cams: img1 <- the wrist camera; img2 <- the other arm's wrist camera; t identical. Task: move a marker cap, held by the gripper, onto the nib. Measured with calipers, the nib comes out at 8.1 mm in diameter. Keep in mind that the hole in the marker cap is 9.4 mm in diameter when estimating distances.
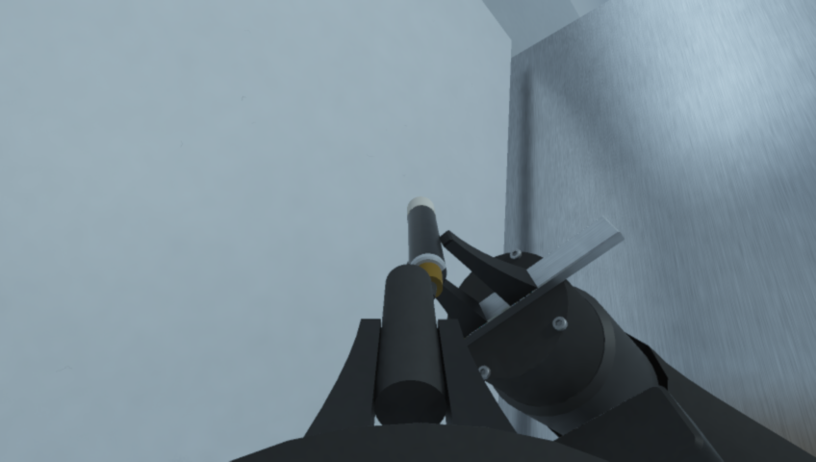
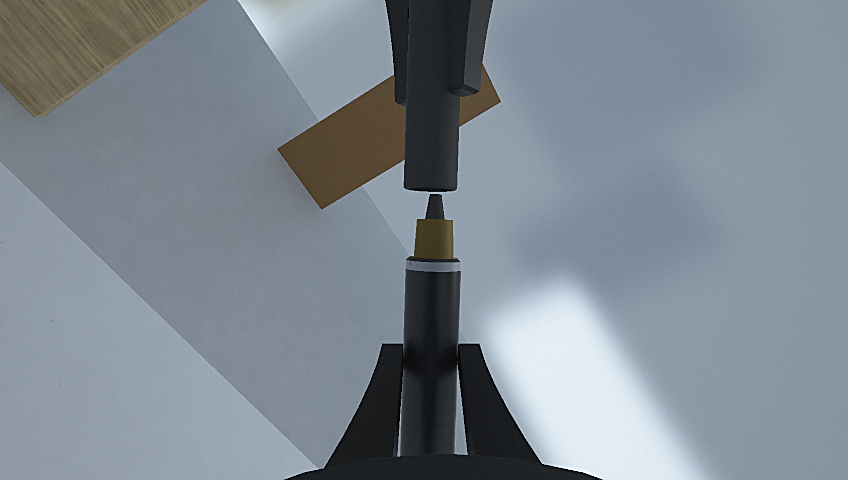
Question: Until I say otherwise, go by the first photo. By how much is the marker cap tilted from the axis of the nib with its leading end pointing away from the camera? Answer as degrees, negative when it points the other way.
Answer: 0
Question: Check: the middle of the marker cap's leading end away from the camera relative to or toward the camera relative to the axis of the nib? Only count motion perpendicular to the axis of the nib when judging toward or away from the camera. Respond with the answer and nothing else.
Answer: Toward
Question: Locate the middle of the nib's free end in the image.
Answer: (430, 297)
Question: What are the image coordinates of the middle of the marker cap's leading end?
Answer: (408, 284)
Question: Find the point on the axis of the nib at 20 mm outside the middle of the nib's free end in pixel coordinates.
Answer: (436, 346)
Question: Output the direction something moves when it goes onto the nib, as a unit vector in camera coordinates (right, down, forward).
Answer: [-0.01, -0.38, 0.93]
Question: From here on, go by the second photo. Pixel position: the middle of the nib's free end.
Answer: (435, 194)
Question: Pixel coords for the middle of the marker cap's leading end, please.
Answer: (430, 189)
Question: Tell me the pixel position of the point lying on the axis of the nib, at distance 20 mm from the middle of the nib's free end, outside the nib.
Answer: (438, 94)
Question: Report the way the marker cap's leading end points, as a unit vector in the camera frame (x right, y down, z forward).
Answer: [-0.03, 1.00, 0.02]
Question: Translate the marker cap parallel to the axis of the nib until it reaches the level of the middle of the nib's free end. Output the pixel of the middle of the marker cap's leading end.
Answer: (430, 197)
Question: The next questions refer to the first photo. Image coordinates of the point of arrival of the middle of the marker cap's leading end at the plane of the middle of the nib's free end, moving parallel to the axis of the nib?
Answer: (408, 280)
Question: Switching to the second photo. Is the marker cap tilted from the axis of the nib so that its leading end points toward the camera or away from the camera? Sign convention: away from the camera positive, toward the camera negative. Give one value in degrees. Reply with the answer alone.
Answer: 0
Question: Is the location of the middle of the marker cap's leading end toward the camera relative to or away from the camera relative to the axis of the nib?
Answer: Away
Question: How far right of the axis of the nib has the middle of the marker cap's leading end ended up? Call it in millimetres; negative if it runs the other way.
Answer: -1.2
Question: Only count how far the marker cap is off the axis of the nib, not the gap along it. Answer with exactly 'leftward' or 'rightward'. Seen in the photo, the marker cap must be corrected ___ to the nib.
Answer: rightward
